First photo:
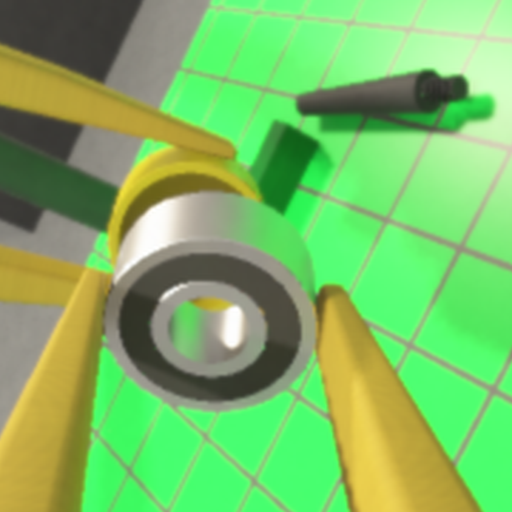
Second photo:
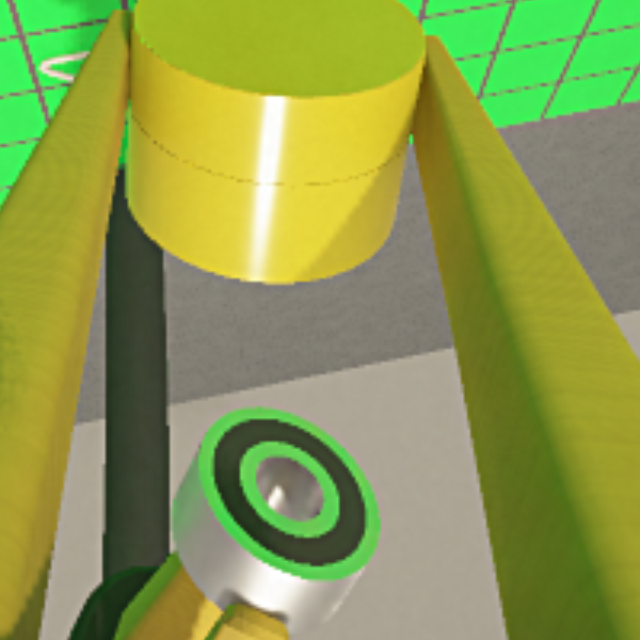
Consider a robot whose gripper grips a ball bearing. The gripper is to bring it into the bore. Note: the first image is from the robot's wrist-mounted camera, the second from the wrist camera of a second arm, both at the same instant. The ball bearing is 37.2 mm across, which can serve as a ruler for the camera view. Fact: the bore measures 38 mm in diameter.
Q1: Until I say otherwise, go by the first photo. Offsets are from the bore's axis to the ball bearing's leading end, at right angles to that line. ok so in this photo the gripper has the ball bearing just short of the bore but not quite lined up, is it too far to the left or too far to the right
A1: too far to the right
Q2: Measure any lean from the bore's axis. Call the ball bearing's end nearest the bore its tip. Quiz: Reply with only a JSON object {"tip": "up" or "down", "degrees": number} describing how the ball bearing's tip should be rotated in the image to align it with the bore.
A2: {"tip": "down", "degrees": 15}
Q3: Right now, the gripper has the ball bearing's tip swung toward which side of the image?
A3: Right
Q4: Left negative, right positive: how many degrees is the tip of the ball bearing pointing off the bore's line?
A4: 5°
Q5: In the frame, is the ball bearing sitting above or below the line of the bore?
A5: Above
